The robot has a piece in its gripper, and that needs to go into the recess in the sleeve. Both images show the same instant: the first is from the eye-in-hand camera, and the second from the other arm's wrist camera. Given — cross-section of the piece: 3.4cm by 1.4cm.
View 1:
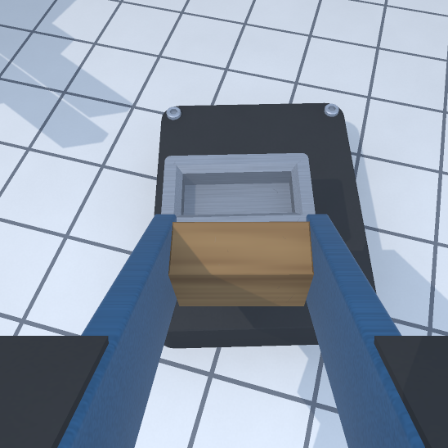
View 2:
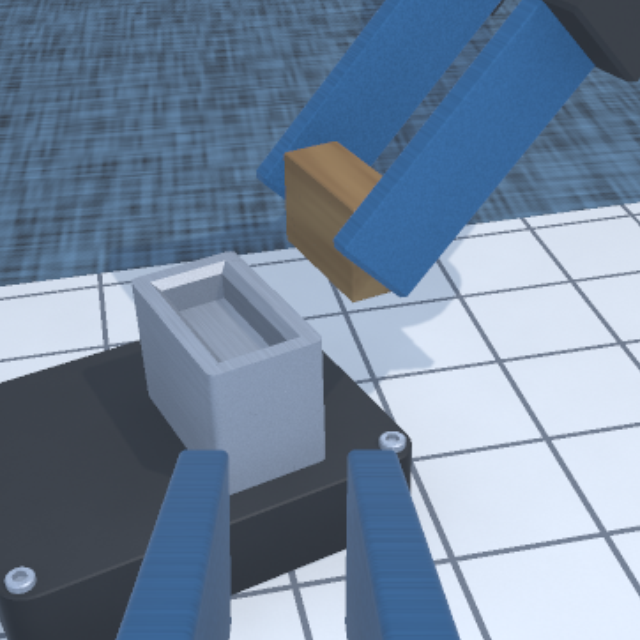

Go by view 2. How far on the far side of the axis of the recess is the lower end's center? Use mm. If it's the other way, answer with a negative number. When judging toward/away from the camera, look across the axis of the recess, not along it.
14
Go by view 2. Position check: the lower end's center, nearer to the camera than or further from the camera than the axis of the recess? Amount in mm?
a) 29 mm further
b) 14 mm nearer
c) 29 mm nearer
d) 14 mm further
d
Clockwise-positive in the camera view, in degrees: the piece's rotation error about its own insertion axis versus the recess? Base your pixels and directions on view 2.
2°
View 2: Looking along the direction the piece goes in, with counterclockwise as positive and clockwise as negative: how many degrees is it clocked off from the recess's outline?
-2°
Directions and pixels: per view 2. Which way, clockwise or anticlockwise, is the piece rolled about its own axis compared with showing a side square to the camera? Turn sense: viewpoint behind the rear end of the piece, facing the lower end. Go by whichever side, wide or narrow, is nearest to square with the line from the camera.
Anticlockwise
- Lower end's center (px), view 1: (241, 282)
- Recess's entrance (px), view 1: (237, 189)
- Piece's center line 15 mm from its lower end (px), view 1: (241, 260)
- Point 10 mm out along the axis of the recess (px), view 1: (237, 171)
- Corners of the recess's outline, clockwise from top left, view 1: (182, 169), (291, 167), (295, 209), (180, 211)
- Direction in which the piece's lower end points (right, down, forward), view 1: [0.01, 0.51, 0.86]
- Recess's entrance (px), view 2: (222, 308)
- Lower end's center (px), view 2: (344, 263)
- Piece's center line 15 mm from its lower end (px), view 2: (344, 206)
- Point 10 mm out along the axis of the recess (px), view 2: (218, 269)
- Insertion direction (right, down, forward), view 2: [0.05, 0.79, 0.61]
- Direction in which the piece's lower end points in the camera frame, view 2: [0.03, 0.79, 0.61]
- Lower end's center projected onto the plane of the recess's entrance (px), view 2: (344, 269)
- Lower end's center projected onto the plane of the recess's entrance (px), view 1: (241, 284)
